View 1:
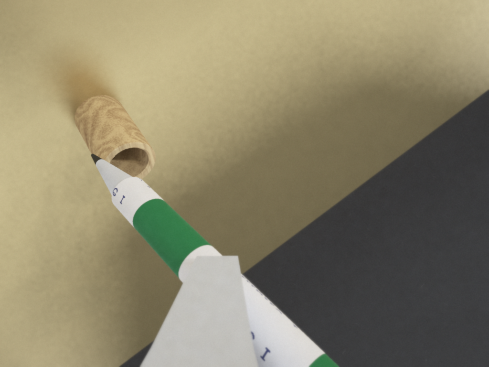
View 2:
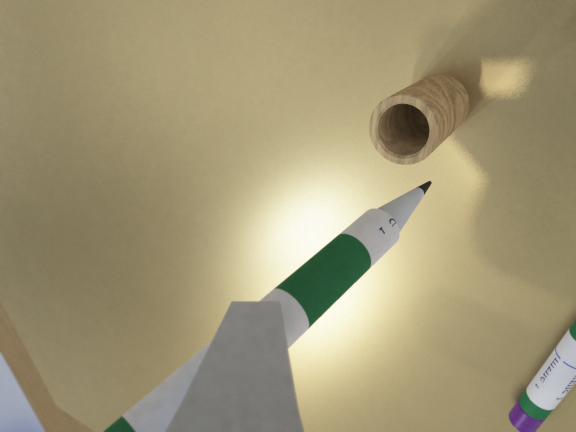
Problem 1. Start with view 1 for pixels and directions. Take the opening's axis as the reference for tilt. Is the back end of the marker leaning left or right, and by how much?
Right, 9°

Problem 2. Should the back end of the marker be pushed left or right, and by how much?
Left, 9°

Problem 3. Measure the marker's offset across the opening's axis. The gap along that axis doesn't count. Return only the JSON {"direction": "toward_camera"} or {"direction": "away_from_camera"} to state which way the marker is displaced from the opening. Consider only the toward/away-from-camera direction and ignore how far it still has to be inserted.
{"direction": "toward_camera"}

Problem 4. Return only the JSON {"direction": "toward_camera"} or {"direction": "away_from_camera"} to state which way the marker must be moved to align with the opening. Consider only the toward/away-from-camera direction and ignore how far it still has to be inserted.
{"direction": "away_from_camera"}

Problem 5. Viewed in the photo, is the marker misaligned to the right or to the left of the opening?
Left

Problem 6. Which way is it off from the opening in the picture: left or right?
Left

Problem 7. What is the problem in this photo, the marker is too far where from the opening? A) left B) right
A

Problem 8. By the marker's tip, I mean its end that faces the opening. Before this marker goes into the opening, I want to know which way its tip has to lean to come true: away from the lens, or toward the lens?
Toward the lens

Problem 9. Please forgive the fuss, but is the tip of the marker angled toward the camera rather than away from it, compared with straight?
No
